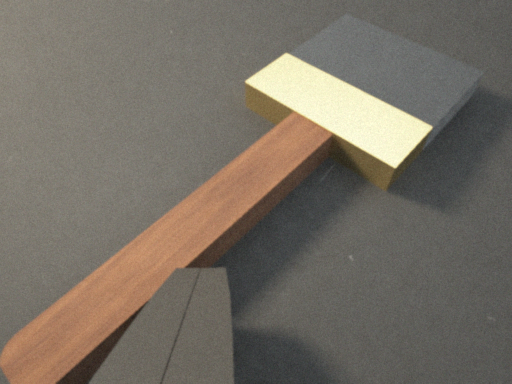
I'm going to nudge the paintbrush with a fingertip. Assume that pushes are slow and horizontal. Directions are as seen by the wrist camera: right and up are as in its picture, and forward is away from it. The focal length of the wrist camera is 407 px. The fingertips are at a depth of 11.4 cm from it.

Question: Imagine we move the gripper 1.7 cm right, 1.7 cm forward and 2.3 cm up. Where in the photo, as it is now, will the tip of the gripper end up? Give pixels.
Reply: (263, 209)

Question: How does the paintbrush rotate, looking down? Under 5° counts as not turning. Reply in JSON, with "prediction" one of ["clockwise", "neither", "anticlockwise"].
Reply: {"prediction": "neither"}
